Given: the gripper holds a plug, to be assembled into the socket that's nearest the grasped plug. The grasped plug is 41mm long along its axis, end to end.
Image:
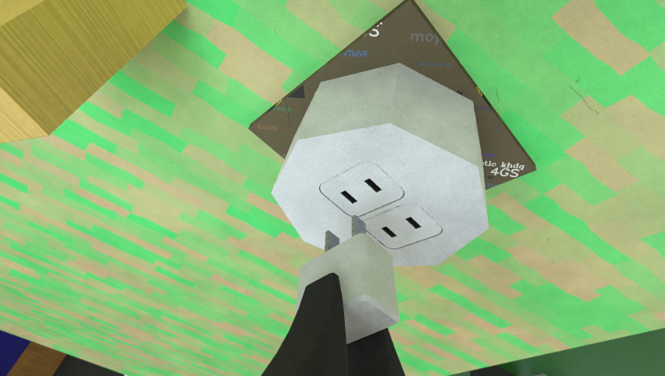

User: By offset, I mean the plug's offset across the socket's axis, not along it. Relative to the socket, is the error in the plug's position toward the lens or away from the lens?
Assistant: Away from the lens

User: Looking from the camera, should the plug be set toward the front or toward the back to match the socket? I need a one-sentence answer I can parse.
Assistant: It should be set toward the front.

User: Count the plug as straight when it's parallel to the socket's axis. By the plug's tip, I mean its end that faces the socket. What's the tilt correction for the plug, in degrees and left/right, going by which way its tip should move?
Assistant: 9° right

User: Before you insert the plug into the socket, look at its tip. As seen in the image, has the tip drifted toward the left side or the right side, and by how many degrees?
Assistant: The left side, 9 degrees

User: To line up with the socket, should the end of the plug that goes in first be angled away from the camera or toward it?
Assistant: toward

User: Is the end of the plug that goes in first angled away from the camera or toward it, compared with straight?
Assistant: away

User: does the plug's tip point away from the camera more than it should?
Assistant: yes

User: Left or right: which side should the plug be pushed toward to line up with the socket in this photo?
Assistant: right

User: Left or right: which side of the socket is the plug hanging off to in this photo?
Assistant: left

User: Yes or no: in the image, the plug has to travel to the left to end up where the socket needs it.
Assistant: No
